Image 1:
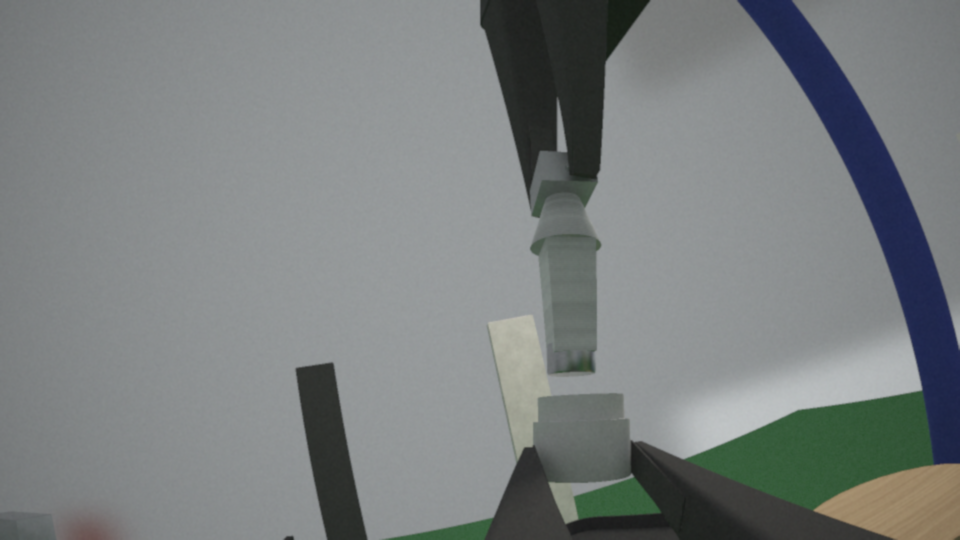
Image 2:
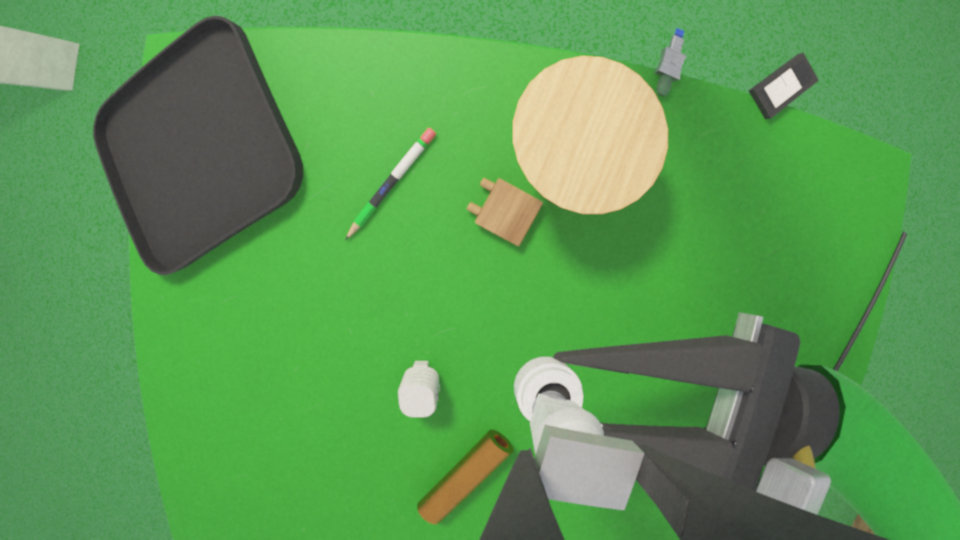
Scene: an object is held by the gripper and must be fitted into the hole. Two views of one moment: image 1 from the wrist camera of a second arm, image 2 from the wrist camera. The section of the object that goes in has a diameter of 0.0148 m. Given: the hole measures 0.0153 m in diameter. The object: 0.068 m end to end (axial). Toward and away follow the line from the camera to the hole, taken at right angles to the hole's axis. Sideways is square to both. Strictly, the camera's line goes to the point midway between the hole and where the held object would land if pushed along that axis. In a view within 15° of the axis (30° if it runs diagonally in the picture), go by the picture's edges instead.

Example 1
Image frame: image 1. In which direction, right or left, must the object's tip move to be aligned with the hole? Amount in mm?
2.5 mm right
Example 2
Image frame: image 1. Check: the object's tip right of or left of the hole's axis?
Left
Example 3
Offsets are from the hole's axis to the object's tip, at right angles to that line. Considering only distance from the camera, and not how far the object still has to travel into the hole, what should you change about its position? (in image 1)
Move it closer to the camera
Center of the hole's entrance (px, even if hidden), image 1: (580, 396)
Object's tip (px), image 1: (571, 374)
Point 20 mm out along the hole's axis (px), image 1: (578, 330)
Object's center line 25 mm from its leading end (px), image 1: (568, 294)
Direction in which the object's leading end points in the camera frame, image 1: [0.00, 0.95, -0.31]
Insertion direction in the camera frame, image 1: [0.00, 0.95, -0.31]
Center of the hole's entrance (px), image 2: (553, 399)
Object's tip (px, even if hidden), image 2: (549, 408)
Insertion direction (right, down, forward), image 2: [-0.02, 0.00, 1.00]
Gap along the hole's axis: 6.8 mm
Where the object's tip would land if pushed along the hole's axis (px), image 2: (547, 403)
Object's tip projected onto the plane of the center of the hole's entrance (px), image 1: (572, 397)
